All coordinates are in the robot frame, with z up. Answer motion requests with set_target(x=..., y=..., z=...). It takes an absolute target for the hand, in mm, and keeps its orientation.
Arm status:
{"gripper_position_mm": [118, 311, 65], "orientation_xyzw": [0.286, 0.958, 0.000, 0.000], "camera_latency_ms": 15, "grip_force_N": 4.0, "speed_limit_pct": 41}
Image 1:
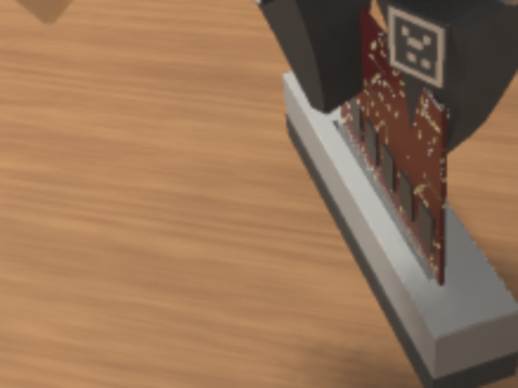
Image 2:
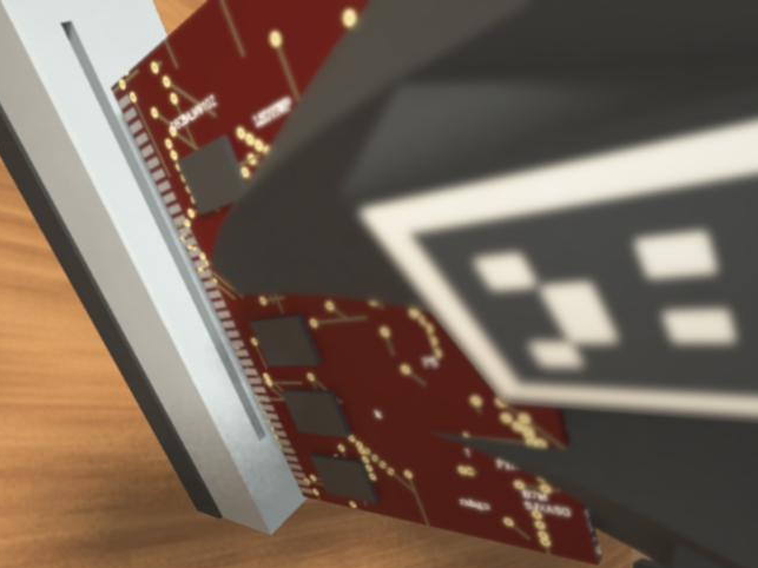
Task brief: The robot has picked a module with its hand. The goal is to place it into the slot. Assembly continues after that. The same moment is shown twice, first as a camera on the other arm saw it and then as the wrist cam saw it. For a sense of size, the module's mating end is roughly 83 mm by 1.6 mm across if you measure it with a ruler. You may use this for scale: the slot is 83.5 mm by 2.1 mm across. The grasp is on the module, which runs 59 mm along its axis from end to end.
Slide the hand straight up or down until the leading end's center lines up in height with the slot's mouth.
set_target(x=118, y=311, z=57)
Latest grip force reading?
4.0 N
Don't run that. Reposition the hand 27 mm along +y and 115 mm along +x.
set_target(x=233, y=338, z=65)
